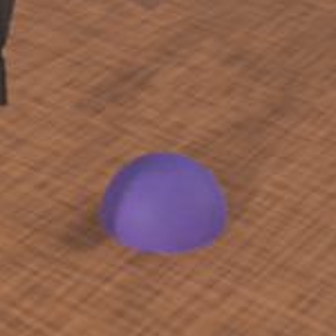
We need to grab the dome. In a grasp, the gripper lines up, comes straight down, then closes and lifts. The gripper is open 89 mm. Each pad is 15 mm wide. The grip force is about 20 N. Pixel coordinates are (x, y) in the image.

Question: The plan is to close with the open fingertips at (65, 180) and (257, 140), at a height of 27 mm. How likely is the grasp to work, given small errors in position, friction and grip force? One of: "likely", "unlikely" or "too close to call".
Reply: unlikely
